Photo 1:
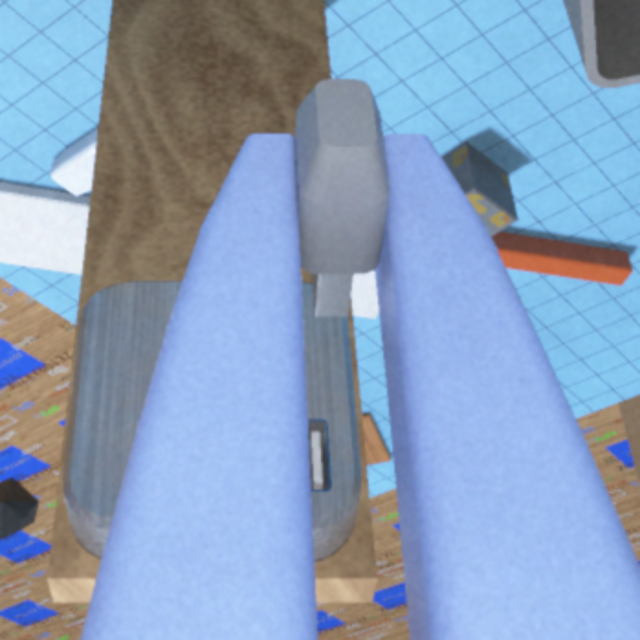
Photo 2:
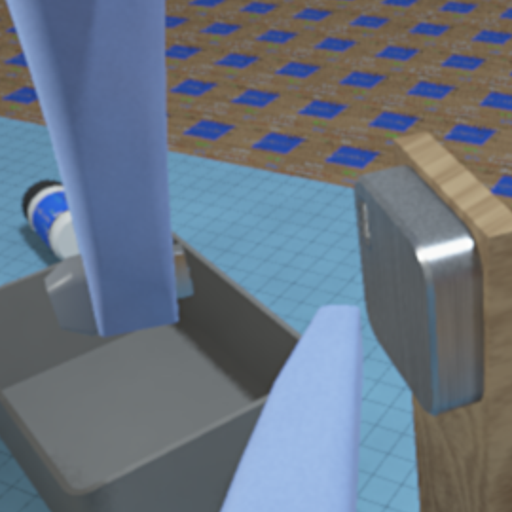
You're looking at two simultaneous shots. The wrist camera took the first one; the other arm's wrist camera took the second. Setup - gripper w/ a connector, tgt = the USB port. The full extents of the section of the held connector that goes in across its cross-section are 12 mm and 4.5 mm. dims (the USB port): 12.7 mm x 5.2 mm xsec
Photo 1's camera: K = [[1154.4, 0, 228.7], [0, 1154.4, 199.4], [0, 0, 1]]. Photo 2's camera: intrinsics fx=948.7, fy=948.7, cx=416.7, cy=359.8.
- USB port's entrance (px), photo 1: (311, 454)
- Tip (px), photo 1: (328, 282)
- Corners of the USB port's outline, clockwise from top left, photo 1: (294, 421), (325, 421), (329, 489), (297, 489)
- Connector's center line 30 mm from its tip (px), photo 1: (344, 118)
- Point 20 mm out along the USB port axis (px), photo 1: (318, 385)
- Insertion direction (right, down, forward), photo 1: [0.00, 0.68, 0.73]
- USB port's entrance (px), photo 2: (364, 223)
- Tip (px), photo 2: (187, 268)
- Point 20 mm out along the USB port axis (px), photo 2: (287, 242)
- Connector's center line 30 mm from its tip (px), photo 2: (57, 302)
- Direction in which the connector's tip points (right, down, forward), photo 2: [0.92, -0.28, 0.28]
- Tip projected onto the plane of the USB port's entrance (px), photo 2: (364, 223)
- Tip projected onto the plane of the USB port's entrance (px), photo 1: (311, 453)

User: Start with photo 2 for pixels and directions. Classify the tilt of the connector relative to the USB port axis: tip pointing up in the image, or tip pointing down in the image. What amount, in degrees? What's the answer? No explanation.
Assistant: 0°

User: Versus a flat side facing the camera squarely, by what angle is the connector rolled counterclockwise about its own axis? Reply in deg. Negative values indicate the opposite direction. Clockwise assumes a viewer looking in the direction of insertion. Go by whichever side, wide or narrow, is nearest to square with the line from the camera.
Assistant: -31

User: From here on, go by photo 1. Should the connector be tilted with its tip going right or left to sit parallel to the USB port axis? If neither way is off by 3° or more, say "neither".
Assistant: neither

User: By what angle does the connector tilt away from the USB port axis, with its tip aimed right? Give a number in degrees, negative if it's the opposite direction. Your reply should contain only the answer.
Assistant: 0
